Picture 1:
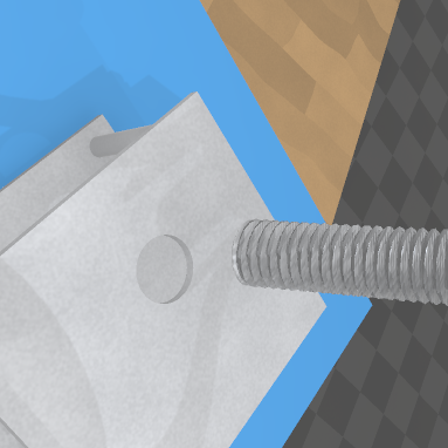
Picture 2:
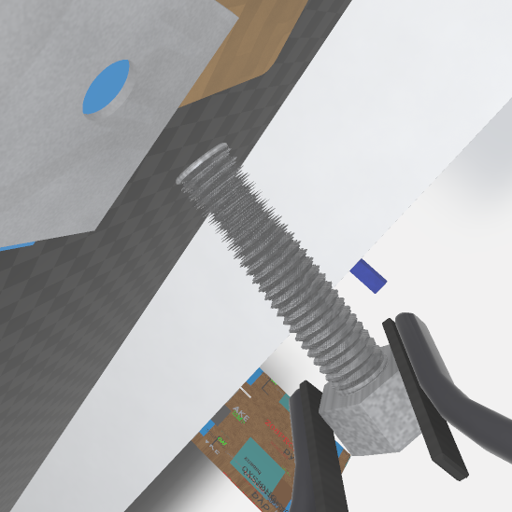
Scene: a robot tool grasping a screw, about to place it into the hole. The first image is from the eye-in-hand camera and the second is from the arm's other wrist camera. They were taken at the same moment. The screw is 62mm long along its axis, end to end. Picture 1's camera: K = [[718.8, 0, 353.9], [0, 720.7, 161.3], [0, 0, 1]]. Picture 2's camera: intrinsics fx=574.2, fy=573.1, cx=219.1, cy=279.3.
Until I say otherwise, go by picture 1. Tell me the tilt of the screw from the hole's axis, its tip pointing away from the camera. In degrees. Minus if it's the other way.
-16

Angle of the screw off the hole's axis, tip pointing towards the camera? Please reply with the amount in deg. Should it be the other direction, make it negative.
+16

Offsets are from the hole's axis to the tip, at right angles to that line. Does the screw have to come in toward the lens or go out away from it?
in

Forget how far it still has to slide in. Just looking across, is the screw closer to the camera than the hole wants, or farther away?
farther away

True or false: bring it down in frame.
True

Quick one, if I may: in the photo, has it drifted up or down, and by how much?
Up, 2.9 mm

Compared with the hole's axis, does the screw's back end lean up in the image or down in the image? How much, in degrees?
down, 4°
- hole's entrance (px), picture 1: (165, 269)
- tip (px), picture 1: (248, 252)
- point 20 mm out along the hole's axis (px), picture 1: (236, 269)
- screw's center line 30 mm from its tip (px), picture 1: (409, 264)
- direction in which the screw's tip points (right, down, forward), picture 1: [-0.91, -0.01, 0.41]
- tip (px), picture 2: (200, 161)
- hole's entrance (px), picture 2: (110, 91)
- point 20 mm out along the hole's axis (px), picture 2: (189, 162)
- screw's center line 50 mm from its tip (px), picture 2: (362, 376)
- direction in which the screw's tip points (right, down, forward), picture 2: [-0.61, -0.79, -0.08]
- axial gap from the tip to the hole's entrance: 20.2 mm
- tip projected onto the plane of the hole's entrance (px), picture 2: (122, 92)
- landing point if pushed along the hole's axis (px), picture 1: (177, 253)

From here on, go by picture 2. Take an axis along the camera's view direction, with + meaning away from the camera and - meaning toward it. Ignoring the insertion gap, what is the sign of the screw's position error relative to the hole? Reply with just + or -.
+

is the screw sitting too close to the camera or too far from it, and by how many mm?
too far from the camera, 3.7 mm
